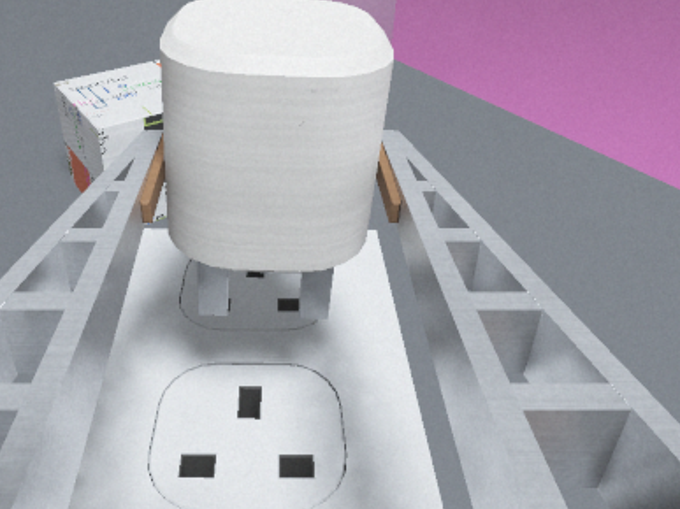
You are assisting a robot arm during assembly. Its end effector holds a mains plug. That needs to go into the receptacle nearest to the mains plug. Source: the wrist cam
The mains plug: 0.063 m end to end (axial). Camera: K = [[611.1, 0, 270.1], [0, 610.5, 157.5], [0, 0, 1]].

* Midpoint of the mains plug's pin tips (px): (263, 283)
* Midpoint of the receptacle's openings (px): (248, 428)
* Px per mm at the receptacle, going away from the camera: 3.7
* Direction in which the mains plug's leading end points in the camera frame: [-0.05, 0.87, 0.49]
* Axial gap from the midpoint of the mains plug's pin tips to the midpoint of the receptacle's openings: 30.2 mm
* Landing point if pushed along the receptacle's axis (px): (264, 373)

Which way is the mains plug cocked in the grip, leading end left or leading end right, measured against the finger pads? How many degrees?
Left, 3°

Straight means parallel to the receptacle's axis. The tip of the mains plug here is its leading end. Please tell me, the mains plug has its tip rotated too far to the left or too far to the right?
Too far to the left.

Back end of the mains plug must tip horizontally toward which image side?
Left

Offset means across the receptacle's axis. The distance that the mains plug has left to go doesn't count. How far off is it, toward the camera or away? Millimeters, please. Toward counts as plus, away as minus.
-16.3 mm

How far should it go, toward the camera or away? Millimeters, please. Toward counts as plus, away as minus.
+16.3 mm
